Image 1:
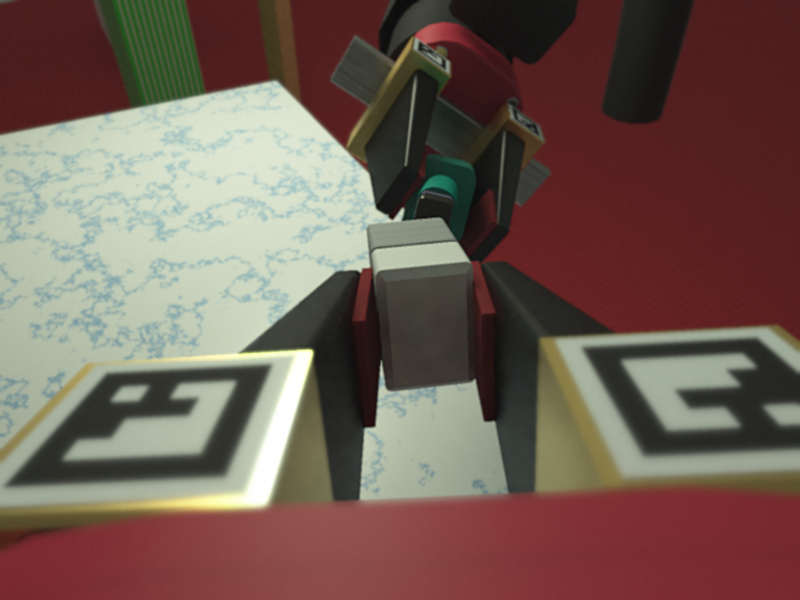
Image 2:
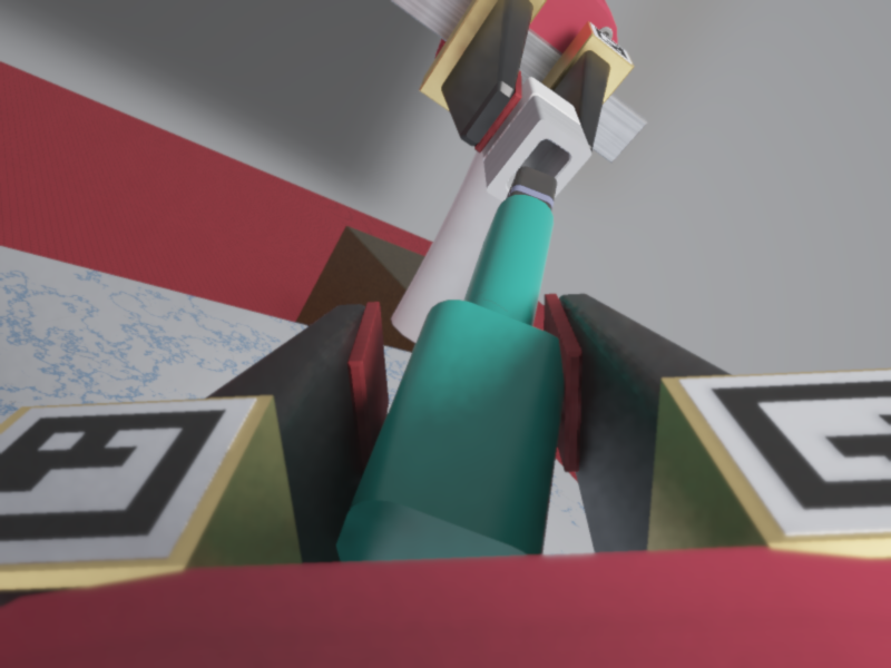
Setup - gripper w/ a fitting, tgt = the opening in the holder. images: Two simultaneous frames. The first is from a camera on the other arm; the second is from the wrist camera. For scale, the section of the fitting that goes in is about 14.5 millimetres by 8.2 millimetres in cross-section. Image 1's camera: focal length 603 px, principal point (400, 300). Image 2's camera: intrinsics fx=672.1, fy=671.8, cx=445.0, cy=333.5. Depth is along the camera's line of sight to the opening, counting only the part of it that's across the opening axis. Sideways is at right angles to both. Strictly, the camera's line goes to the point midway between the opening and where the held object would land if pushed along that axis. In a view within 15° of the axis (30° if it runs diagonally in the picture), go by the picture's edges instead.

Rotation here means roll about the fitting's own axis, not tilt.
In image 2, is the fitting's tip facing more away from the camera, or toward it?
away
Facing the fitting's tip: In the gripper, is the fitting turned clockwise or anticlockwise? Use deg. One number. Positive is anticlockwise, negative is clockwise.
20
